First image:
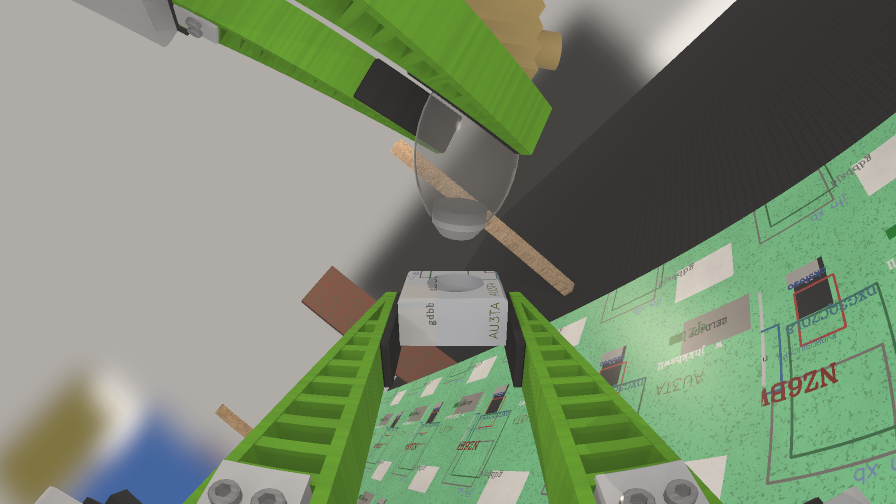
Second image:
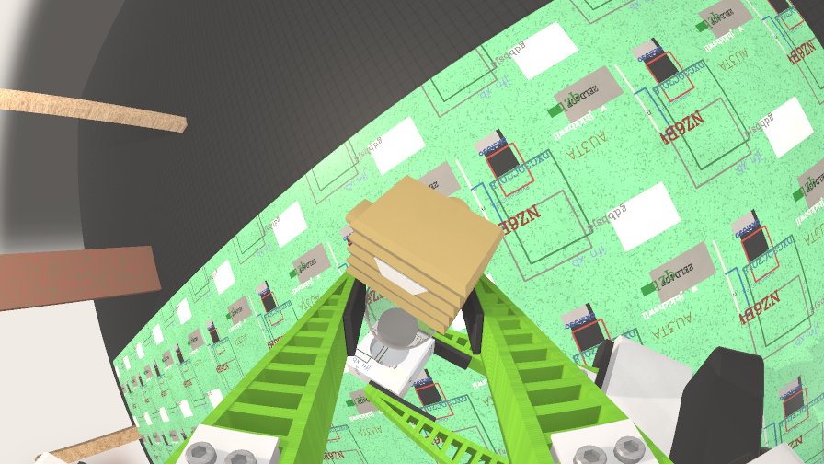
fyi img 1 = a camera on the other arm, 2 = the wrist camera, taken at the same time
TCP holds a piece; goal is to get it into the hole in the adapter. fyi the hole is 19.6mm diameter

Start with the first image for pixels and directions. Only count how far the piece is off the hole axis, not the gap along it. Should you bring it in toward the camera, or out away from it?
Out away from it
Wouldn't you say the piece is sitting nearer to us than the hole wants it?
Yes
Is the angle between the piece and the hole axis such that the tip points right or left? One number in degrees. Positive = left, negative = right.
6
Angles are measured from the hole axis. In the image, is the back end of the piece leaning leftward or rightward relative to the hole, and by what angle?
Rightward, 6°
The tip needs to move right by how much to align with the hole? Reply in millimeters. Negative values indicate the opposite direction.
-0.5
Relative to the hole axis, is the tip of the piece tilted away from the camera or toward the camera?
away
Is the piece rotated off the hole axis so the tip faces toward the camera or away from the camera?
away
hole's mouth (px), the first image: (455, 282)
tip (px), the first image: (457, 233)
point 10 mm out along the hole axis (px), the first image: (455, 253)
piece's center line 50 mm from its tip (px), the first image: (474, 74)
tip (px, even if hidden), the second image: (395, 334)
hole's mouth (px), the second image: (389, 347)
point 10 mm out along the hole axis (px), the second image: (388, 339)
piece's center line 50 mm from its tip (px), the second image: (417, 268)
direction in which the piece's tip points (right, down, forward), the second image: [-0.20, 0.68, 0.71]
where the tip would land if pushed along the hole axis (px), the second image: (396, 350)
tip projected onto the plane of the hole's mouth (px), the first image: (457, 285)
